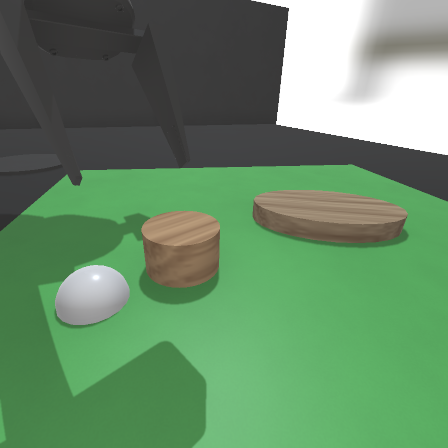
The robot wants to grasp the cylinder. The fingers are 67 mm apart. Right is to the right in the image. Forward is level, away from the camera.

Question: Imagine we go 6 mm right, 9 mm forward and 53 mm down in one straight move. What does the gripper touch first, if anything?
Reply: The table
